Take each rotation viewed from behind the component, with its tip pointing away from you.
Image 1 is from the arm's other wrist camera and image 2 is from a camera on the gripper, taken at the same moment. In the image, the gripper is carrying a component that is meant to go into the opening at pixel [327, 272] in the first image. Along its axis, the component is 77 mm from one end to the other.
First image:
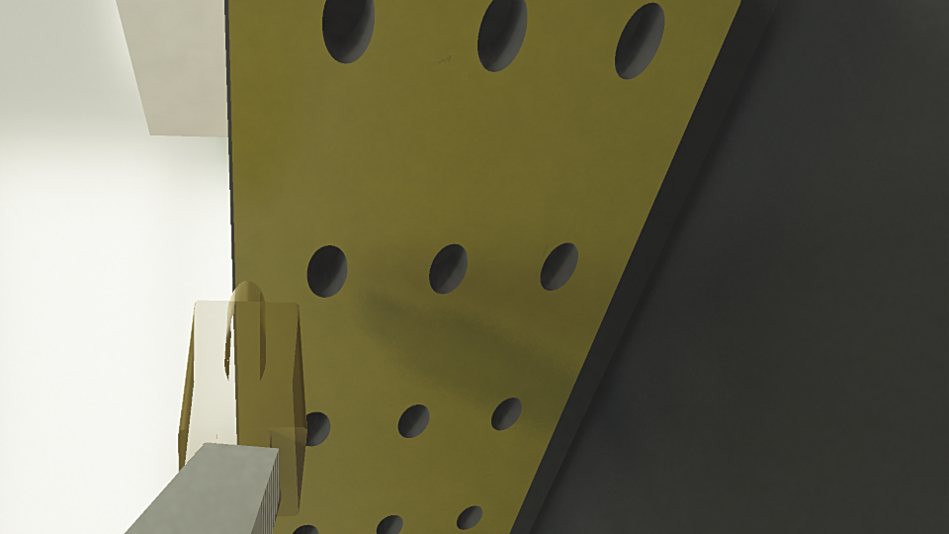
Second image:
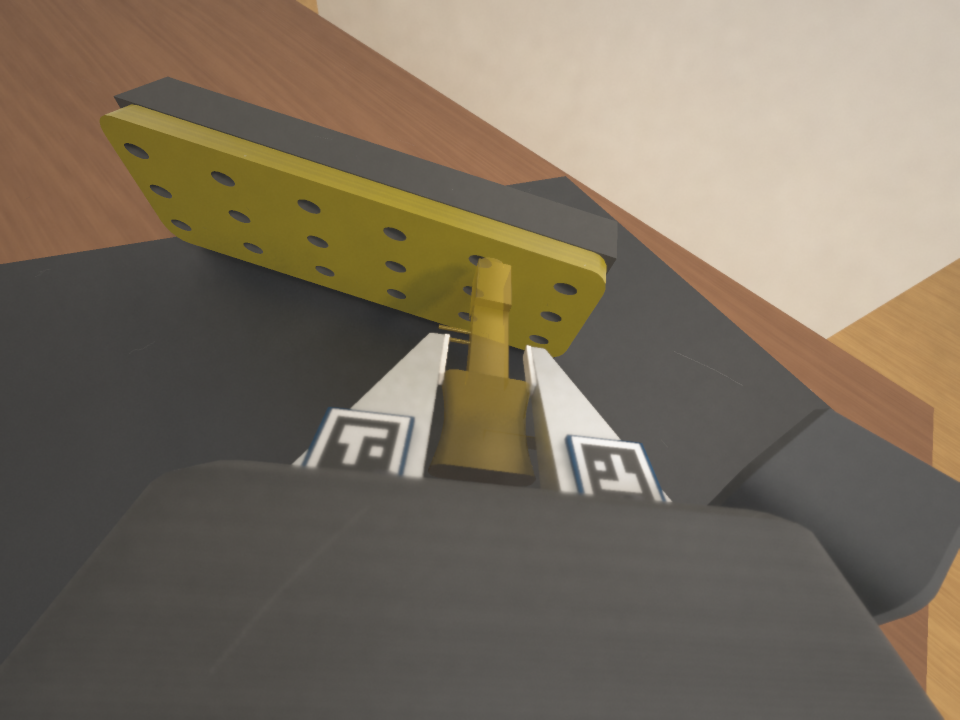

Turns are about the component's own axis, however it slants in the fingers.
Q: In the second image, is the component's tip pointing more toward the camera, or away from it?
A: Away

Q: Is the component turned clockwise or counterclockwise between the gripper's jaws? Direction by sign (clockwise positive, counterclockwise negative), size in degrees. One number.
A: 4
